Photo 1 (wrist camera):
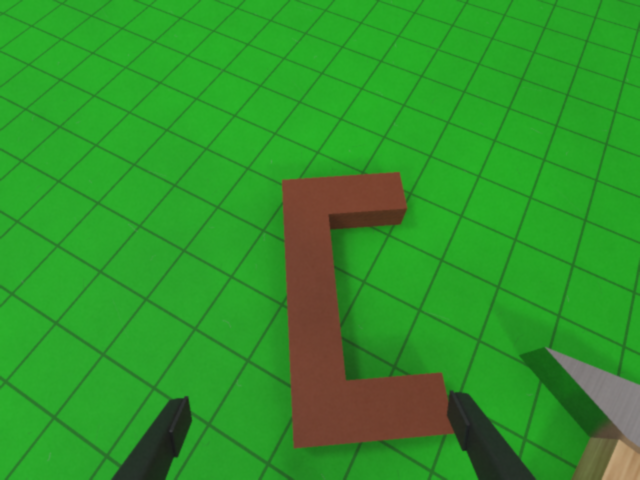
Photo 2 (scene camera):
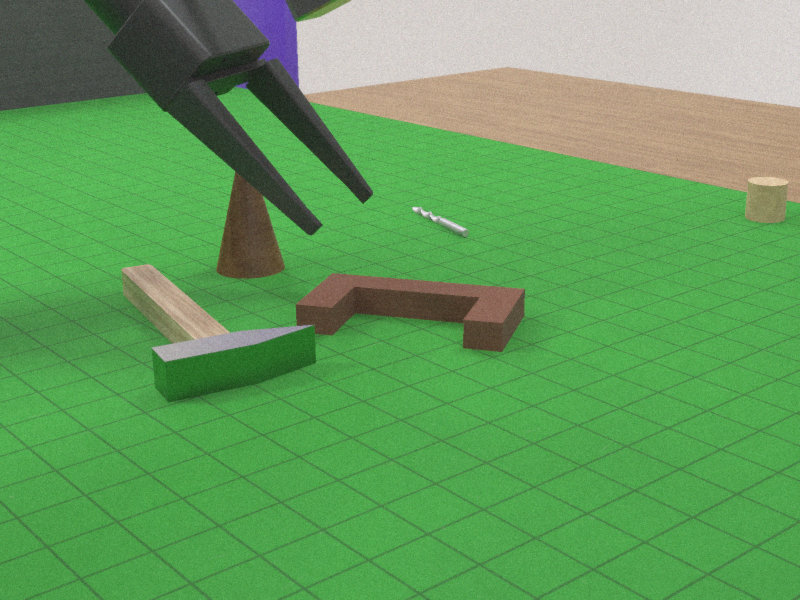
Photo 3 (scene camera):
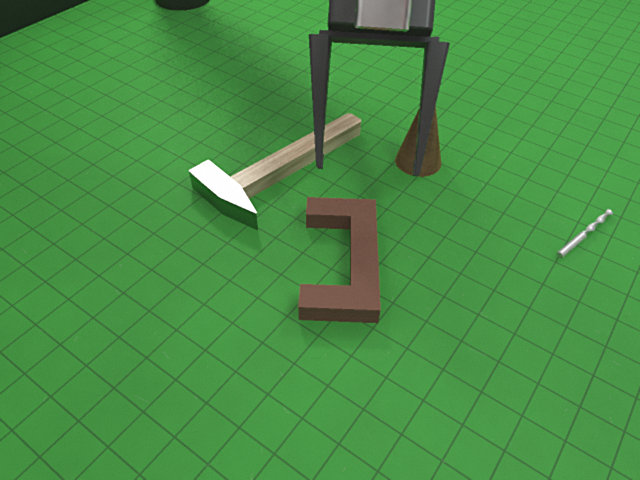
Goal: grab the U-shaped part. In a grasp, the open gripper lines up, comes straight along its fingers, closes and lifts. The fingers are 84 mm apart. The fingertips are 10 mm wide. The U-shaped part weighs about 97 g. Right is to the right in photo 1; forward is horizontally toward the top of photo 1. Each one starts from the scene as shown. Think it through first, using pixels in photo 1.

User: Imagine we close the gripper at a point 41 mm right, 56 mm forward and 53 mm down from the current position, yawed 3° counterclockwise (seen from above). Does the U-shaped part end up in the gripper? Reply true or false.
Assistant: Open fingertips: (317, 296) and (477, 285)
Their height above the table: 13 mm
Way in: a finger hits the U-shaped part at (318, 316).
Answer: false

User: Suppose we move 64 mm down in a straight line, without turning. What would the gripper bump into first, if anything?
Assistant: Path of the gripper's tip: (319, 405) to (319, 409)
Height above the table: 66 mm to 2 mm
After 43 mm, a finger hits the U-shaped part at (416, 415).
Answer: The U-shaped part

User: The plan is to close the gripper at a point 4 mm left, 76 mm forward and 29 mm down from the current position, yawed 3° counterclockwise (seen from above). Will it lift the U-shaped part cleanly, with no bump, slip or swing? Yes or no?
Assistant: Open fingertips: (224, 240) and (397, 229)
Their height above the table: 37 mm
Way in: clear.
Between the pads: nothing. They close 20 mm short of it.
Answer: No

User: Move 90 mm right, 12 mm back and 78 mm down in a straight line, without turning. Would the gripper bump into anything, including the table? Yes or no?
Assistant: Path of the gripper's tip: (319, 405) to (499, 436)
Height above the table: 66 mm to -12 mm
After 67 mm, a finger hits the U-shaped part at (339, 437).
Answer: Yes

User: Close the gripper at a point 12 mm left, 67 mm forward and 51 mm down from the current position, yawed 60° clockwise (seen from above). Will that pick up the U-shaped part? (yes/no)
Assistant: Open fingertips: (259, 211) and (339, 339)
Their height above the table: 15 mm
Way in: a finger hits the U-shaped part at (320, 351).
Answer: no
